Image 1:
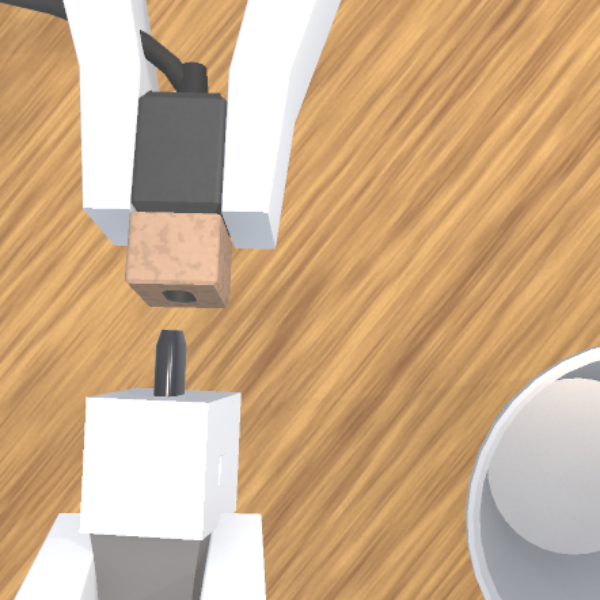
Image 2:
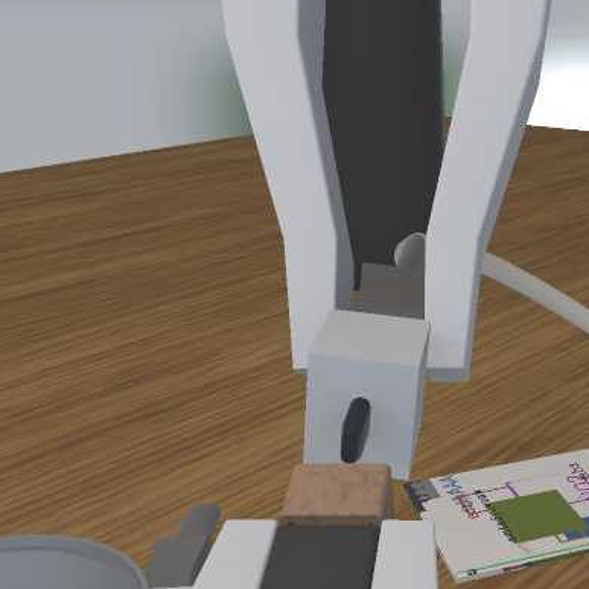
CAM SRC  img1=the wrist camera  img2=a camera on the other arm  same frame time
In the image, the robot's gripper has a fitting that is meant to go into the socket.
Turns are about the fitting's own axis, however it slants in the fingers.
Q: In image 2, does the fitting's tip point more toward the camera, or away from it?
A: Toward

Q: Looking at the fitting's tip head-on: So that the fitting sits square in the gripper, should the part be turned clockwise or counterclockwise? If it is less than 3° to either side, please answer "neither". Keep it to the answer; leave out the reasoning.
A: Counterclockwise

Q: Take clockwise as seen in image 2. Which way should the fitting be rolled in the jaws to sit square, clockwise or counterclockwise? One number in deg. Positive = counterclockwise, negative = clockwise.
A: 7

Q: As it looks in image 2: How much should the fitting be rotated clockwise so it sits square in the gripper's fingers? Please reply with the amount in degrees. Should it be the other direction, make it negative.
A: -7

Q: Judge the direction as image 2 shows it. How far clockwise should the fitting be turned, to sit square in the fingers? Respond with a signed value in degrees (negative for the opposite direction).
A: -7
